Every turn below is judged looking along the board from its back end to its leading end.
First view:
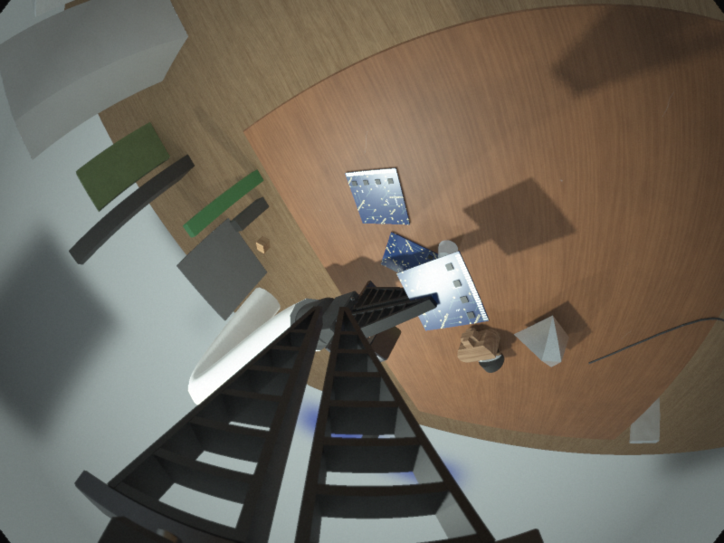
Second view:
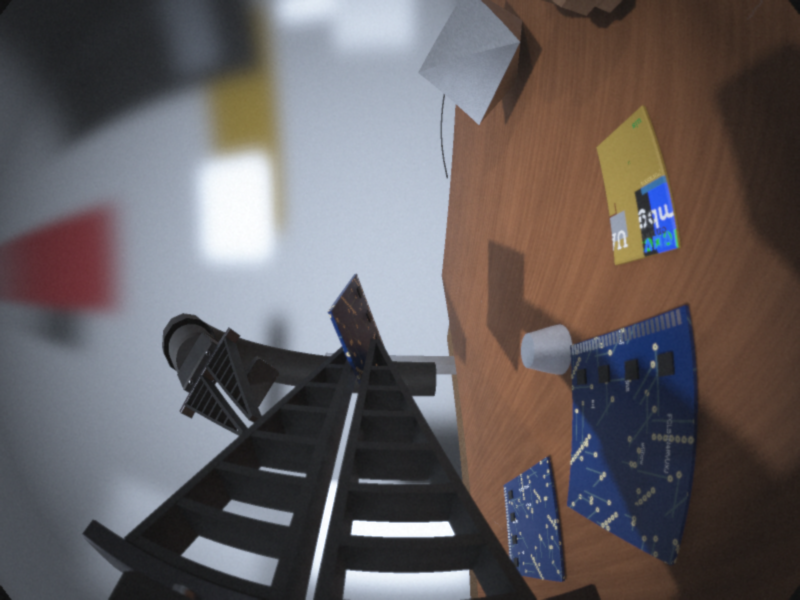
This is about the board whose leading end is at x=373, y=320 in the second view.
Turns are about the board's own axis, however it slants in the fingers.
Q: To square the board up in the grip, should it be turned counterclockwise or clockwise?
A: Clockwise
